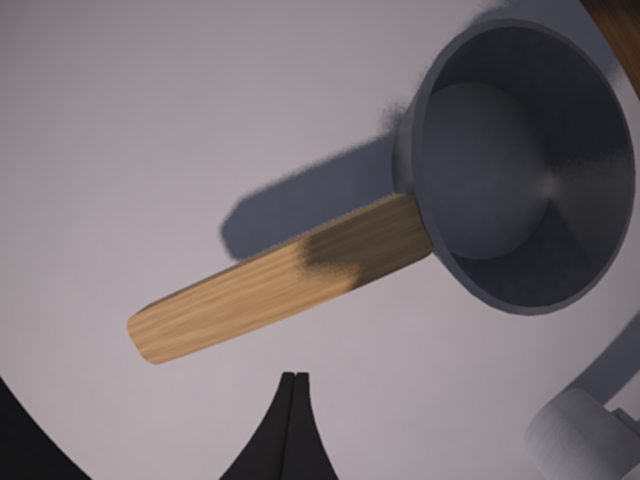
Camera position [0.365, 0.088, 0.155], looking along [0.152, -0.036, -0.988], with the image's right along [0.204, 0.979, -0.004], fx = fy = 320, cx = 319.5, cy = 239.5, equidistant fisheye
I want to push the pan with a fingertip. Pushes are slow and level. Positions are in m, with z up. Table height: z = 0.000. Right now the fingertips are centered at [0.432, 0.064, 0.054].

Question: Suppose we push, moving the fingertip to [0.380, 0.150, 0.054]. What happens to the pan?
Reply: It slides along with almost no turn.
